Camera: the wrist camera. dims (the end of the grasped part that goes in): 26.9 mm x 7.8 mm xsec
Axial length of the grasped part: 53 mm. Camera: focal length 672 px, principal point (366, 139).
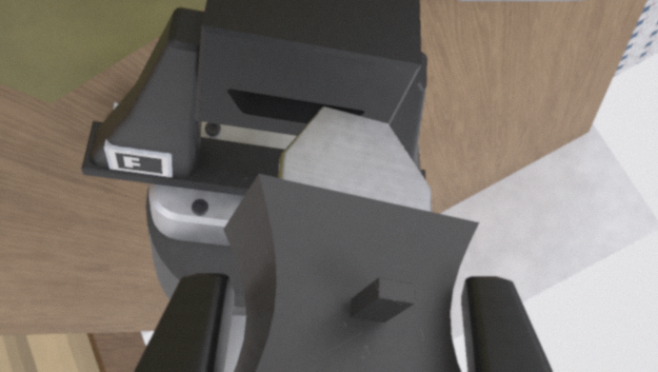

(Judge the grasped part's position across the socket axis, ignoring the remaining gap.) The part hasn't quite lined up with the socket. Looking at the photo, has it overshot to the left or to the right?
It has overshot to the right.
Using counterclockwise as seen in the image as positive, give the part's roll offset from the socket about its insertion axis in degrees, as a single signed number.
-10
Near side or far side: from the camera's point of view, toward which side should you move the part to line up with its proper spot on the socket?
Far side
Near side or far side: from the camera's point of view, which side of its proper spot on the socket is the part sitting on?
Near side
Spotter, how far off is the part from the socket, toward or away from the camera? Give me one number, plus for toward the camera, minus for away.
+12 mm
